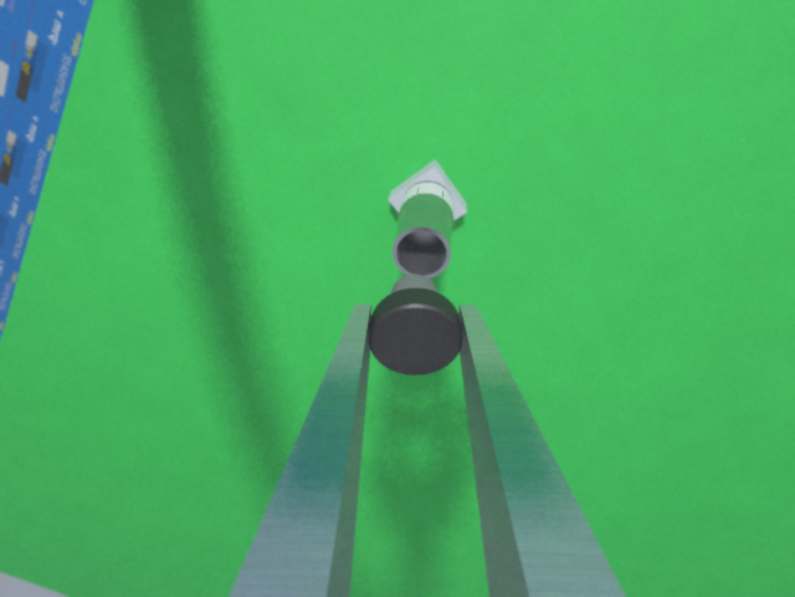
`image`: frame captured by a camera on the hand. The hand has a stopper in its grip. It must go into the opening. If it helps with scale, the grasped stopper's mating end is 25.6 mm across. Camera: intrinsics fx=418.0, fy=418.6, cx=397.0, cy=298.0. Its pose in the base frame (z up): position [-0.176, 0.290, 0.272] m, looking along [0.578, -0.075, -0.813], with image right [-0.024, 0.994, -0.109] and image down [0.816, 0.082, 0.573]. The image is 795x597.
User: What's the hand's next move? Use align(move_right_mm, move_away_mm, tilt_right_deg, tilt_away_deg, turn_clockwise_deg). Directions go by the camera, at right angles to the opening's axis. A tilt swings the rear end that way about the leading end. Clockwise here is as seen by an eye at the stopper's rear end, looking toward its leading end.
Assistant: align(0.9, 1.3, -5, 1, 0)
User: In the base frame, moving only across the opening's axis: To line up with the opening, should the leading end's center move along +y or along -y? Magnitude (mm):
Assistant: +y, 0.9 mm
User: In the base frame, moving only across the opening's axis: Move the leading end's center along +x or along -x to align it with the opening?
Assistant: +x
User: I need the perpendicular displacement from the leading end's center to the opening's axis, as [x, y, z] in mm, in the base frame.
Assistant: [1.4, 0.9, 0.0]
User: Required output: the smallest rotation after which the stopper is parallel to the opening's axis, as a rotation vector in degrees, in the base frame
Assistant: [5, 0, 0]
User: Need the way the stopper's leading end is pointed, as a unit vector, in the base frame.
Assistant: [0.01, -0.09, -1.00]
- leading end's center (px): x=414, y=293
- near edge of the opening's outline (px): x=424, y=231
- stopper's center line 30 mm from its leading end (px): x=415, y=337
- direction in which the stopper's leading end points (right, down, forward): [0.02, -0.57, 0.82]
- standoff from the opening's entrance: 39.0 mm
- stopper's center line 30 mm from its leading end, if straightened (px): x=408, y=336
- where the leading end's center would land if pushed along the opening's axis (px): x=419, y=251
